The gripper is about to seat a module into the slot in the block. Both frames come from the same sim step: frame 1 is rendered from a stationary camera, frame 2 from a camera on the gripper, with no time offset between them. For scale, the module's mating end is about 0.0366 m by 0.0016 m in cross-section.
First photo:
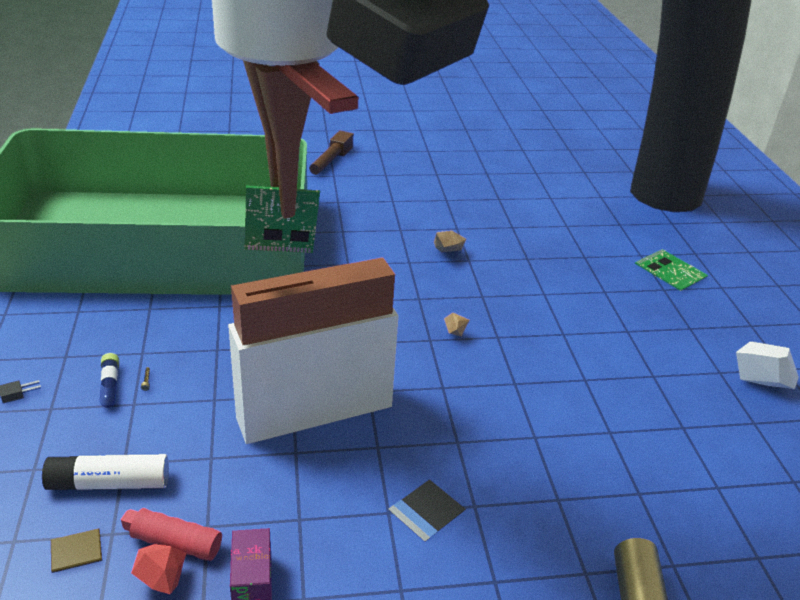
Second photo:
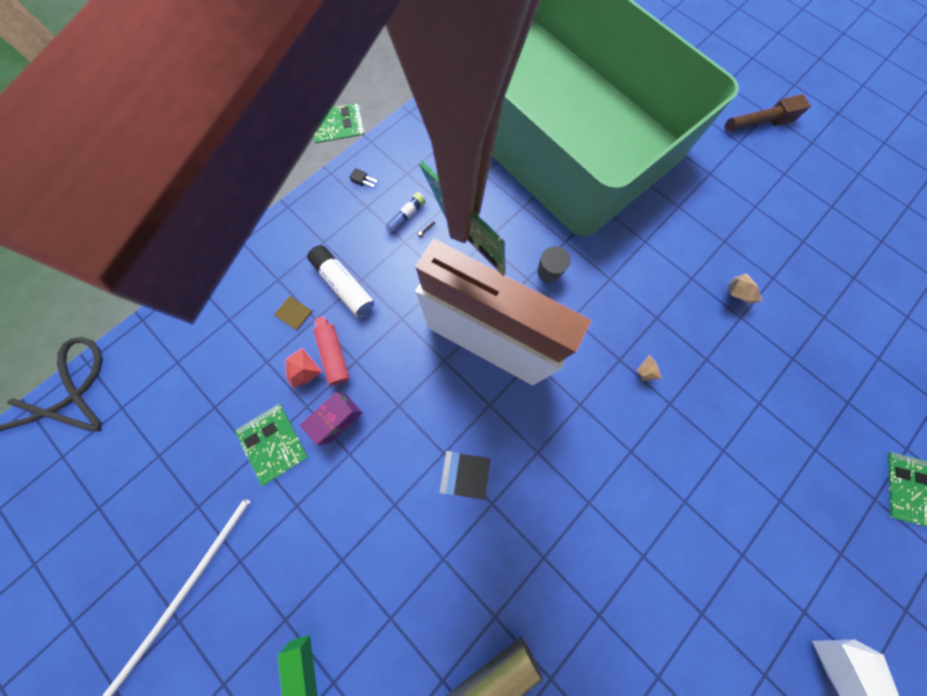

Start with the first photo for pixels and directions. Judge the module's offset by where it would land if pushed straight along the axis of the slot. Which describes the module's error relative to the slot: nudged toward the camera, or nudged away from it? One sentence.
It's nudged away from the camera.
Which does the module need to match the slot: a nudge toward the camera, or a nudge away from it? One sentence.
It needs a nudge toward the camera.
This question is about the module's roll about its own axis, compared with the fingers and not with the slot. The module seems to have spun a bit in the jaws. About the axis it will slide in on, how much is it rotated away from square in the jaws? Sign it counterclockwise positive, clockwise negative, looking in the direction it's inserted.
-24°
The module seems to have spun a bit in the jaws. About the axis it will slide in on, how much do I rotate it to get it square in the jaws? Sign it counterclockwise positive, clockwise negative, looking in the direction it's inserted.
24°
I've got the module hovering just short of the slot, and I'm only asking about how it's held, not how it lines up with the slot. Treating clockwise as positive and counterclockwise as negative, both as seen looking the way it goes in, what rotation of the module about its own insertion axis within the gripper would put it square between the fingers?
-24°
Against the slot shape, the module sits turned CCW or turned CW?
CW
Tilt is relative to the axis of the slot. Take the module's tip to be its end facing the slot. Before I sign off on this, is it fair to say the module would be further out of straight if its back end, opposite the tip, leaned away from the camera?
No
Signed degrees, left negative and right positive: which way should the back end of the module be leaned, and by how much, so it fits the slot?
-4°
